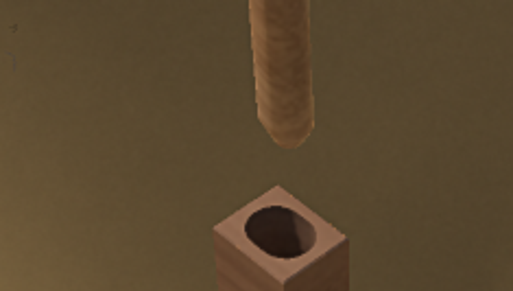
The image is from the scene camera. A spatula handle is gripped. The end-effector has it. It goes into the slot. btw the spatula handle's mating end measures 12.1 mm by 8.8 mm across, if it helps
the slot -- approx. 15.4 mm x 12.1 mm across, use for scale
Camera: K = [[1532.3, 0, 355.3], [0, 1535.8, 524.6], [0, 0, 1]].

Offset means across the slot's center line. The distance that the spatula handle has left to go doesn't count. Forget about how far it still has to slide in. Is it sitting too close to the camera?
No
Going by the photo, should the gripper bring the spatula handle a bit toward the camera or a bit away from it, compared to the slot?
A bit toward the camera, 1.8 mm.
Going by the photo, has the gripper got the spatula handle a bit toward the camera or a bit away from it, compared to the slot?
A bit away from the camera, 1.8 mm.
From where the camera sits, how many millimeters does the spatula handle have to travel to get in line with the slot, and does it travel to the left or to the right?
2.0 mm, to the left
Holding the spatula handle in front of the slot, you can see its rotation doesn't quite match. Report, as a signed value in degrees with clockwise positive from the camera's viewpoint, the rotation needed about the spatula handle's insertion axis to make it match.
-15 degrees
